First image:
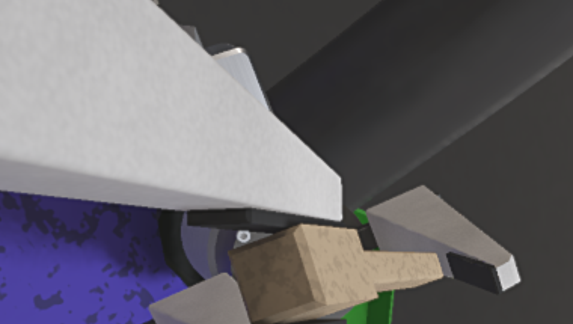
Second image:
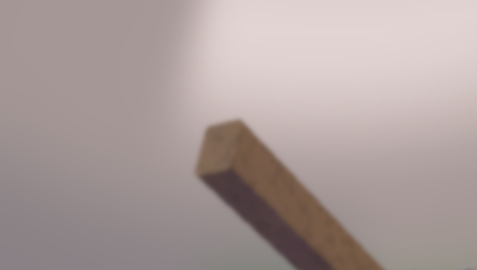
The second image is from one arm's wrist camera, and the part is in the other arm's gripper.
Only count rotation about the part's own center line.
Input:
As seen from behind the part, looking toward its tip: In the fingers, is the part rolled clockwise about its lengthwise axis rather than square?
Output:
No
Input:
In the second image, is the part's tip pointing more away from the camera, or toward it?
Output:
Toward
